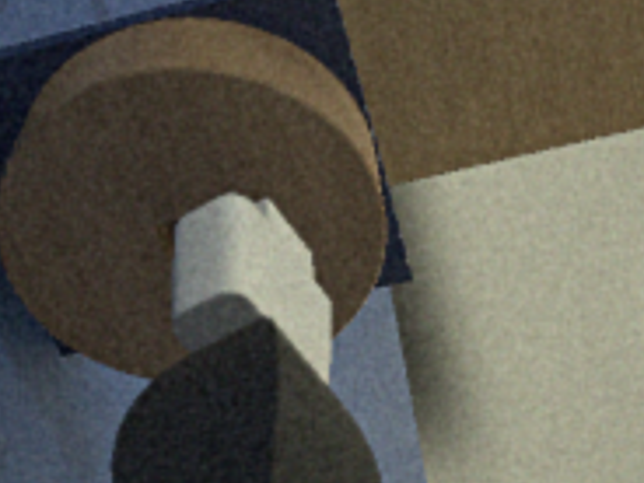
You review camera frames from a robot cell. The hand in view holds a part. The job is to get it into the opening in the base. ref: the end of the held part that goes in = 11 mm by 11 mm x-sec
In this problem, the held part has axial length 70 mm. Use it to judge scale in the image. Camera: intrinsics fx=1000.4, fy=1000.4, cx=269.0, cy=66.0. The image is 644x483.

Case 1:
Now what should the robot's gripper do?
Turn the part 17° clockwise, as seen from its back end. Shift the part 8 mm left and 13 mm away from the camera. Then push it straight in.
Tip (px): [255, 242]
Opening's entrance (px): [201, 247]
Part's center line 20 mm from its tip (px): [252, 346]
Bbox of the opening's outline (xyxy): [153, 208, 248, 284]
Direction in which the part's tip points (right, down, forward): [0.00, -0.46, 0.89]
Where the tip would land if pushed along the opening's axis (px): [257, 180]
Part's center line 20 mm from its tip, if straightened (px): [252, 346]
